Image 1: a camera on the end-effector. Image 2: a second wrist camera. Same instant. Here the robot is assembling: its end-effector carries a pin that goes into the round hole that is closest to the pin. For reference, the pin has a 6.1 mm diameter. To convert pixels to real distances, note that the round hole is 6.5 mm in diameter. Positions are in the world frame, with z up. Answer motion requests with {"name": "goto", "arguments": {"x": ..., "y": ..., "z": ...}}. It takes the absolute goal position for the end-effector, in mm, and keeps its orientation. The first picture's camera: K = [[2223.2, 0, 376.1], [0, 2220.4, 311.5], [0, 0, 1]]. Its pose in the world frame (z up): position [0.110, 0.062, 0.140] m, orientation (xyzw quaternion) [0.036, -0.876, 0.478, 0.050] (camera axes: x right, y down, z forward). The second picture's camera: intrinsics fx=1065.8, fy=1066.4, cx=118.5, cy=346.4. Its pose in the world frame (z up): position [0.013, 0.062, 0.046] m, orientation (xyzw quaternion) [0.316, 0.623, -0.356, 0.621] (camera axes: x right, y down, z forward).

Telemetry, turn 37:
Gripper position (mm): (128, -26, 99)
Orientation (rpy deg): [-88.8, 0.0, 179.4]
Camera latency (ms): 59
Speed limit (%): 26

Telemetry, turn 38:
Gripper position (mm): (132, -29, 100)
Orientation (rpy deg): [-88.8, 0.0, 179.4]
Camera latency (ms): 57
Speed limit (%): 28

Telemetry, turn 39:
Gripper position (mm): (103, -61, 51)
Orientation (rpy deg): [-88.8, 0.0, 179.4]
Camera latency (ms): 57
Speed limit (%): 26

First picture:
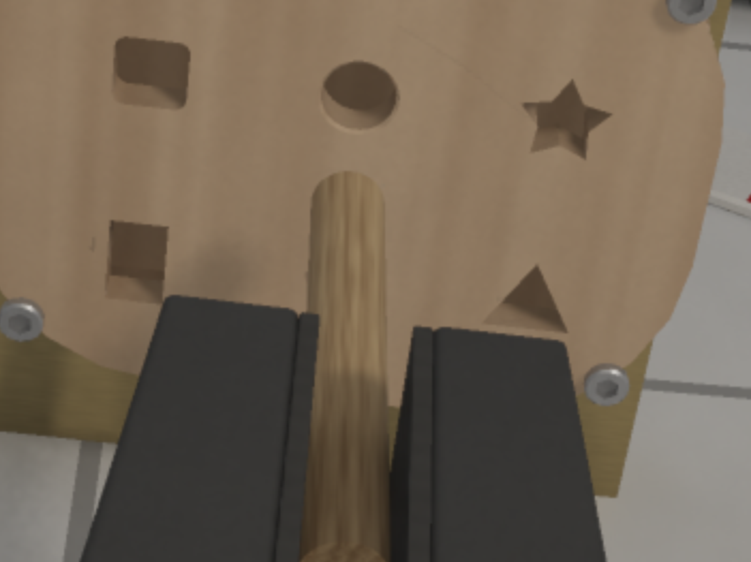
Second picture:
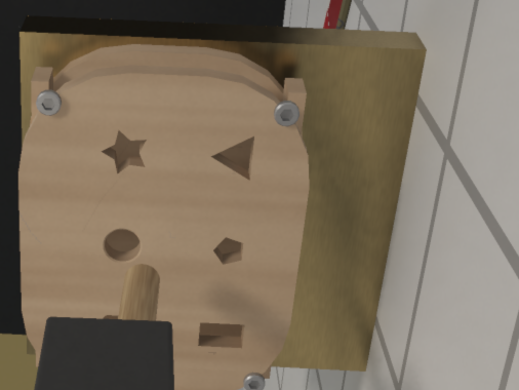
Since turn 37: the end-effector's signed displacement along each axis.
(-25, -35, -48)
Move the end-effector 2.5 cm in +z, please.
{"name": "goto", "arguments": {"x": 103, "y": -61, "z": 76}}
